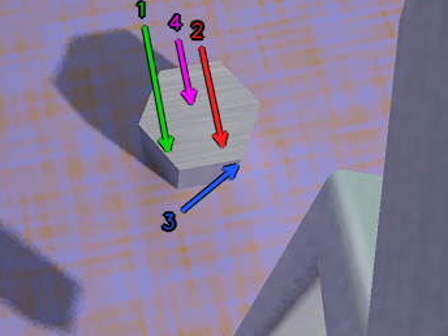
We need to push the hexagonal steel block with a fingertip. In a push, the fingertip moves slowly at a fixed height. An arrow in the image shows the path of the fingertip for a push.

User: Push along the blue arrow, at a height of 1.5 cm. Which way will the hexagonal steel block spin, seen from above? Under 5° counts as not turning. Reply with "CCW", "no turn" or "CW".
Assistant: CCW
